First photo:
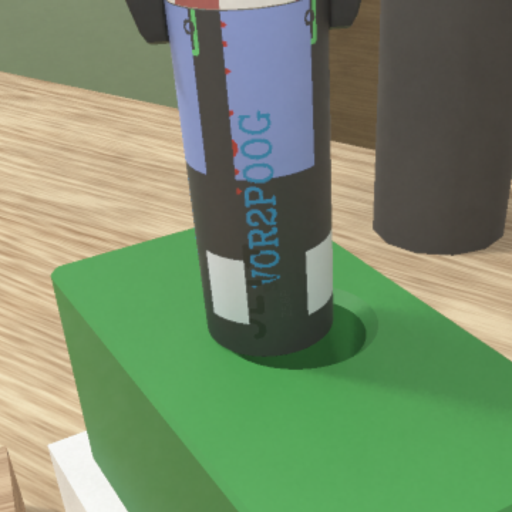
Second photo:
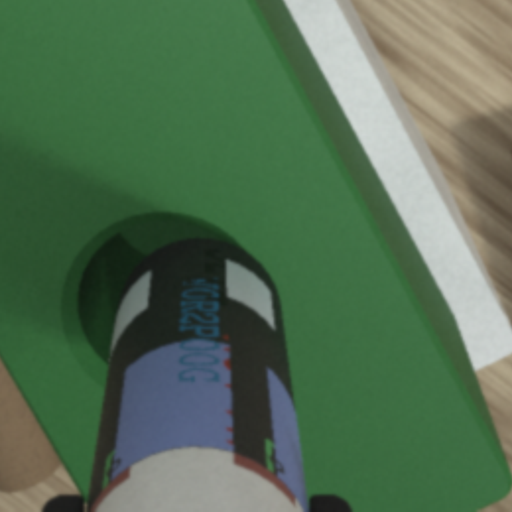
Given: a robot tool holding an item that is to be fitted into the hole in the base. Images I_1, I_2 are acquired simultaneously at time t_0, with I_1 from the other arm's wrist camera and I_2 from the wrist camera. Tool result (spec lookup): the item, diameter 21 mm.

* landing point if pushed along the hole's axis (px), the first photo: (270, 323)
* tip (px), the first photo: (270, 321)
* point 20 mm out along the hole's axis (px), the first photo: (295, 210)
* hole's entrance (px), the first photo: (298, 323)
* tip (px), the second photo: (199, 315)

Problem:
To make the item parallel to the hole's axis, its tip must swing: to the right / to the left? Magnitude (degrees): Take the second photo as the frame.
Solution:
right, 1°

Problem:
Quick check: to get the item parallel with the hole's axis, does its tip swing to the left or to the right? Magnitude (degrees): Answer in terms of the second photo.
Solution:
right, 1°
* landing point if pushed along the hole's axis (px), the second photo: (199, 313)
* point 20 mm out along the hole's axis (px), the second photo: (154, 389)
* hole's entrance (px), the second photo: (164, 310)

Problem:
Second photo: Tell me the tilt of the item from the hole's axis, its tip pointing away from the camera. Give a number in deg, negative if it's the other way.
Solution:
1

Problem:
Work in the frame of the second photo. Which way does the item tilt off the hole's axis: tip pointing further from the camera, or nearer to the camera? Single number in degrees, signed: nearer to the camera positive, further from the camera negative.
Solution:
-1
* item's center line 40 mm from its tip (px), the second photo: (197, 491)
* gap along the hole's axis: 0.5 mm
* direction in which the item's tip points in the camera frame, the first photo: [0.06, 0.76, 0.65]
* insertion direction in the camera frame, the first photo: [0.04, 0.78, 0.63]

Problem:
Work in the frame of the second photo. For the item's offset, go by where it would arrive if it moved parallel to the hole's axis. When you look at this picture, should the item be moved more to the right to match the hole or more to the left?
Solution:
left

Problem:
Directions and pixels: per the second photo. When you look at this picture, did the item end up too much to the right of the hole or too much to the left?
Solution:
right
